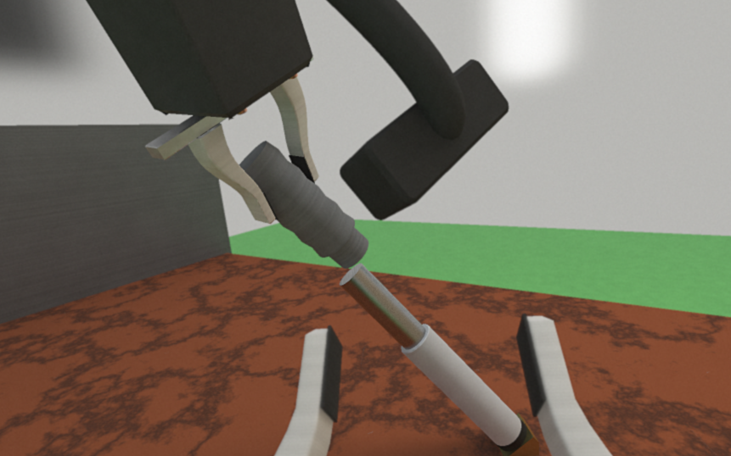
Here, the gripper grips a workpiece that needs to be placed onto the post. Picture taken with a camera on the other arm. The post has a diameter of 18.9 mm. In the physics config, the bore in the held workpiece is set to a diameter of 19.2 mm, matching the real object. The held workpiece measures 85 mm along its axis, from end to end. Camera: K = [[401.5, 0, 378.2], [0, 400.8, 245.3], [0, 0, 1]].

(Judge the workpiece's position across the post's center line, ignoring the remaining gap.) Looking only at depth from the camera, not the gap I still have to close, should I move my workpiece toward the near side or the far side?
Toward the near side.

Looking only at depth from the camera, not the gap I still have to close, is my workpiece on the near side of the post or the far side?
It's on the far side.

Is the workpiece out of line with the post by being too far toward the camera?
No

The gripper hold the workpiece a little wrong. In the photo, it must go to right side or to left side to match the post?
Left side

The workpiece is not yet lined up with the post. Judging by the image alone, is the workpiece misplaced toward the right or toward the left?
Toward the right

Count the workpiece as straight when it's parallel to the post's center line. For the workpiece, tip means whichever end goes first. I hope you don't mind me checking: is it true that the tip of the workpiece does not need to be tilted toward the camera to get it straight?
No

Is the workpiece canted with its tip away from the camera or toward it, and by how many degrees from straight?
Tip away from the camera, 16.6°

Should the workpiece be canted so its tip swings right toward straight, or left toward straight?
Left

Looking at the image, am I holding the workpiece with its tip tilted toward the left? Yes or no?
No

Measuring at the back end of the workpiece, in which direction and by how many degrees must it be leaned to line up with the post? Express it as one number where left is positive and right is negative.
-4.4°
